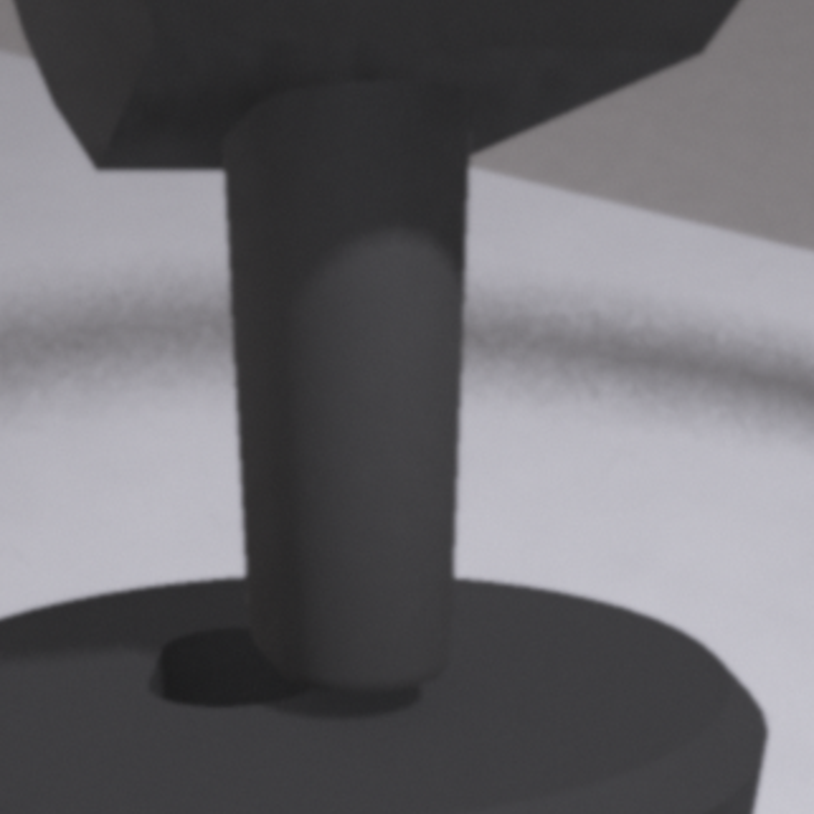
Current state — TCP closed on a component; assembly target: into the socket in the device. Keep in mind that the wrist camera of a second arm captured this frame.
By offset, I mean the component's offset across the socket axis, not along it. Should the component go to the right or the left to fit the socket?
It should go to the left.
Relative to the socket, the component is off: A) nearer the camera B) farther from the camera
A
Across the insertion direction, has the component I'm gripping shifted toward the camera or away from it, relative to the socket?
It has shifted toward the camera.
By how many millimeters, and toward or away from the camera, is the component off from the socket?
5 mm toward the camera.
